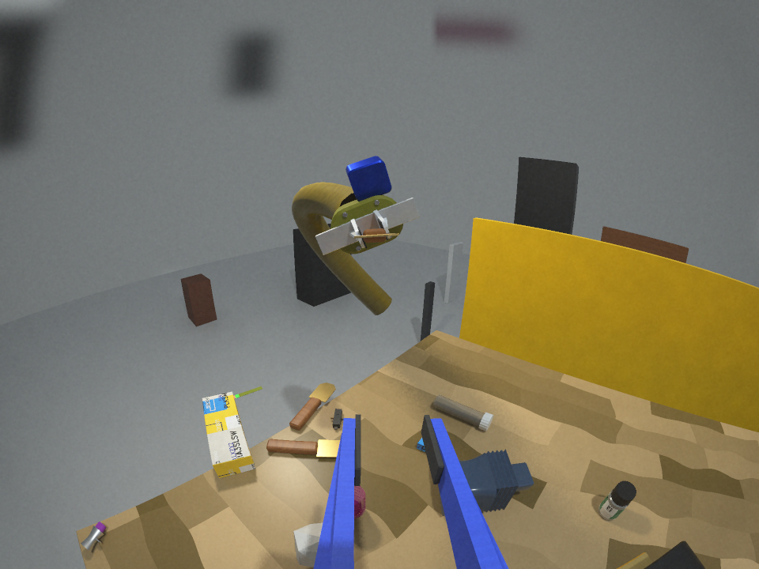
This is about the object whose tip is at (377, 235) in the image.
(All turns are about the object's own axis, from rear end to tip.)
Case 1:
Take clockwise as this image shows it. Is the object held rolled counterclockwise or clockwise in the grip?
clockwise
